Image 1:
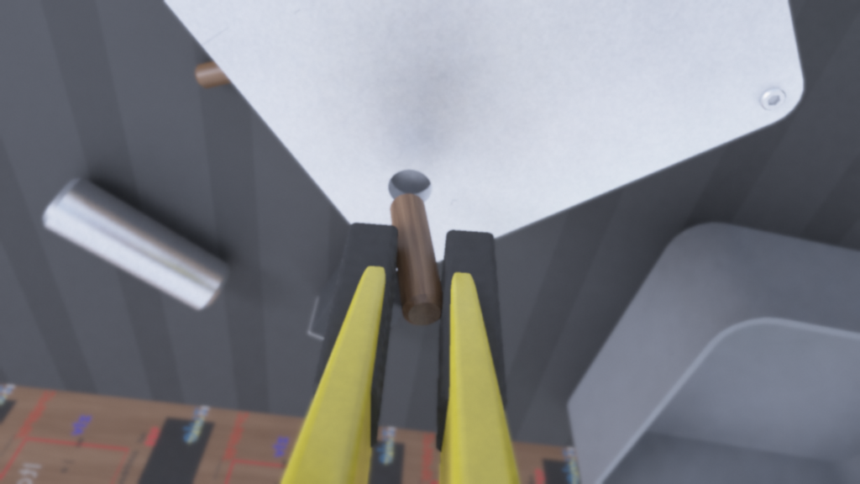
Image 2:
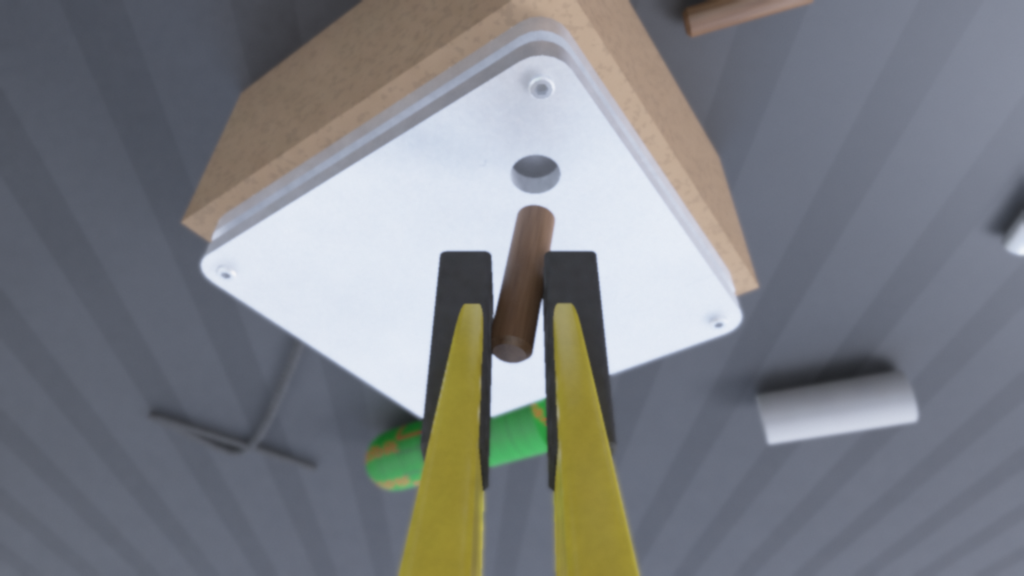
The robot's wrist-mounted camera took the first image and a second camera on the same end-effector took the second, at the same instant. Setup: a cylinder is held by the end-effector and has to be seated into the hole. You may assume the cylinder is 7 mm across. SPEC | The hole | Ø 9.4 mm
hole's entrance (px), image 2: (535, 174)
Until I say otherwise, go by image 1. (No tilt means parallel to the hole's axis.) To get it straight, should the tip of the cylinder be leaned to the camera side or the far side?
Lean it 2.0° to the camera side.
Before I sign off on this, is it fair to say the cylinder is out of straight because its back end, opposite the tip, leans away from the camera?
No
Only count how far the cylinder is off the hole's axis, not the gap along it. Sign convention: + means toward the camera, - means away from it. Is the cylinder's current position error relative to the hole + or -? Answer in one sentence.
The error is +.
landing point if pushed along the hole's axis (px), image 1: (409, 181)
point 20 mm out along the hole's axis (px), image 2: (537, 253)
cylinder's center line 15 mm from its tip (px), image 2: (524, 279)
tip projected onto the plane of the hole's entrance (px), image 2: (535, 182)
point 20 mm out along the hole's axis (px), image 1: (403, 249)
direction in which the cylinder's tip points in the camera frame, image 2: [0.16, -0.77, 0.62]
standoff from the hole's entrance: 8.9 mm
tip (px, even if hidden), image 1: (407, 205)
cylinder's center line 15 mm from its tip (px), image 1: (414, 253)
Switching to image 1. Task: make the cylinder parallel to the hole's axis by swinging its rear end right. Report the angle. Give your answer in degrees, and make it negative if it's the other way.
-8.9
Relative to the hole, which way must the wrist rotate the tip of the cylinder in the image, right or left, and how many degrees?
Right, 8.9 degrees
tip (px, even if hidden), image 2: (536, 215)
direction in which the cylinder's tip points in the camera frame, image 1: [-0.12, -0.62, 0.78]
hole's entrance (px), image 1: (410, 188)
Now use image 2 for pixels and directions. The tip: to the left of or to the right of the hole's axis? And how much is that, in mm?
0.0 mm
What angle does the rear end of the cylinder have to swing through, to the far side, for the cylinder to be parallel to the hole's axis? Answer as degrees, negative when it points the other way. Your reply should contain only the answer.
-1.2
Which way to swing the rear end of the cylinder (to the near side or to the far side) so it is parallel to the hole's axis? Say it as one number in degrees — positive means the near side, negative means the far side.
1.2
